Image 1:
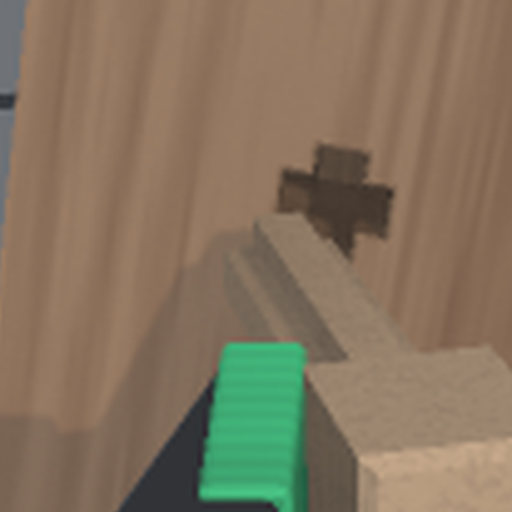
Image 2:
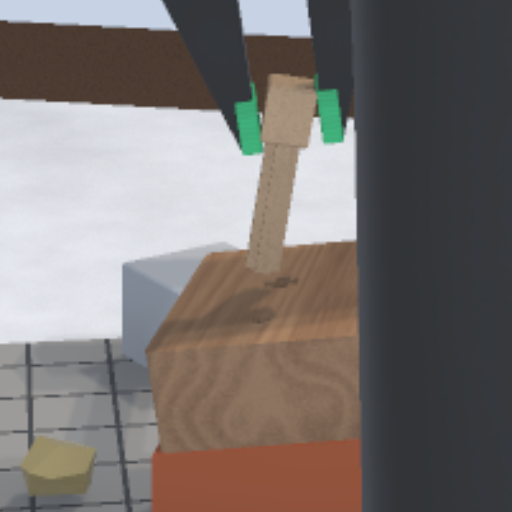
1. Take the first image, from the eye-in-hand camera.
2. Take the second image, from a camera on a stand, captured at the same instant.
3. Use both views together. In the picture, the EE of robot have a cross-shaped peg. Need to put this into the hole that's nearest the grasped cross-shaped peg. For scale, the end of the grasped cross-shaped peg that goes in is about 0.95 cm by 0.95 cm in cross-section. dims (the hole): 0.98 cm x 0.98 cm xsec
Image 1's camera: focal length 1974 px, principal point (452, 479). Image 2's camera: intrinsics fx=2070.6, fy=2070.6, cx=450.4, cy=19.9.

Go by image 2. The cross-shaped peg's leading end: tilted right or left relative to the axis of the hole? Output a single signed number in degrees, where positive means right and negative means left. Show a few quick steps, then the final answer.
Leading end at (262, 267)
50 mm back along its center line: (290, 97)
If it were straight, that would be at (237, 95)
The difference has a component of 52.5 px right
At about 3.65 px/mm, that's 52.5 / 3.65 = 14.4 mm
Its rear end leans asin(14.4 / 50) = 17° that way, so its leading end points left
So: -17
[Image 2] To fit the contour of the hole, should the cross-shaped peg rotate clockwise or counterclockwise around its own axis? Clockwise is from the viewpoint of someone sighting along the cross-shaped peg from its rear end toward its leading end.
clockwise
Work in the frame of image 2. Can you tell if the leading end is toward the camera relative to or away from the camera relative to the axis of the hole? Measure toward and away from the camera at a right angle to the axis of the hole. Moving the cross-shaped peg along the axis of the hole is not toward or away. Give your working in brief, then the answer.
Image 2: leading end at (262, 267), hole at (280, 281)
Image 1: leading end at (278, 267), hole at (333, 205)
Let g be the gap along the axis, d the offset away from image 2's camera, and s the offset to the right in image 2
s ≈ -4.6 mm
In image 2 it looks 4.8 mm out along the axis: 0.95 g + 0.31 d = 4.8
In image 1 it looks 6.1 mm out along the axis: 0.27 g - 0.93 d - 0.25 s = 6.1
Solving: g = 6.2 mm, d = -3.5 mm
So: toward
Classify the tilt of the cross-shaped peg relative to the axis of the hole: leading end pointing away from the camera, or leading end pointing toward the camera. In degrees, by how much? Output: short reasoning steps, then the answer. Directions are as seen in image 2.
If it were straight, the cross-shaped peg would be seen about 72° from end-on
It's seen about 70° from end-on
Its rear end leans 72 - 70 = 2° toward the camera, so its leading end points away from the camera
So: away, 2°
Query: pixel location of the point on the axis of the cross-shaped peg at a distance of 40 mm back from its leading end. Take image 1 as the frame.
(403, 453)
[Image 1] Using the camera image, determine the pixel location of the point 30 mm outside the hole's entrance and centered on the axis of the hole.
(310, 313)
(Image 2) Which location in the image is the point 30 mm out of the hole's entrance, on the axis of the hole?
(266, 180)
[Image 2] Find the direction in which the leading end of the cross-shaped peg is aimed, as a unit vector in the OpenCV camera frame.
[-0.18, 0.96, 0.21]
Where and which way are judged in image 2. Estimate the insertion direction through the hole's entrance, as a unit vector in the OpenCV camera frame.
[0.12, 0.97, 0.20]
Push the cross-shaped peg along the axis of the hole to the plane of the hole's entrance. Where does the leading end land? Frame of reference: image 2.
(265, 288)
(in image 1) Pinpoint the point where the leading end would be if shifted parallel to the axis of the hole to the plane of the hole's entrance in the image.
(284, 246)
